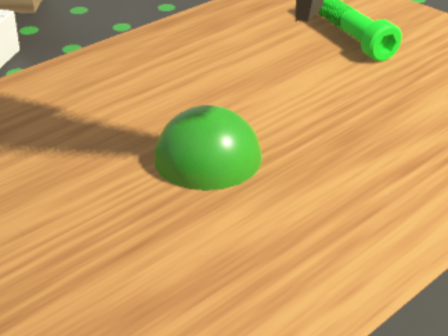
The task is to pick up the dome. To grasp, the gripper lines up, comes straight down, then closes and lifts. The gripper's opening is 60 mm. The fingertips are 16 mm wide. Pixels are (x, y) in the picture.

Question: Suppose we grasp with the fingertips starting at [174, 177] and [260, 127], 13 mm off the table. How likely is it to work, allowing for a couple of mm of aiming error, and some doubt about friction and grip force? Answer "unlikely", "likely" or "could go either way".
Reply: could go either way
